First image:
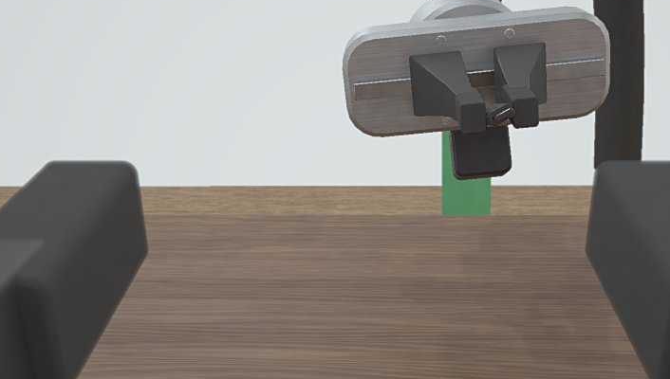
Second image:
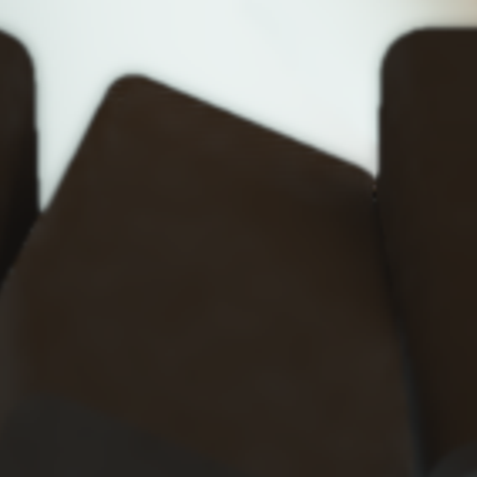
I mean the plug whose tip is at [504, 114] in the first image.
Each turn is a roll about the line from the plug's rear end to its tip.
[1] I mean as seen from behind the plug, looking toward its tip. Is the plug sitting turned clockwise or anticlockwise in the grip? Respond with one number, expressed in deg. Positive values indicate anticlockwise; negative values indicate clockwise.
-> -23
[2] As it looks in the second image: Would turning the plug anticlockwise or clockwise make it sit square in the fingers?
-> anticlockwise
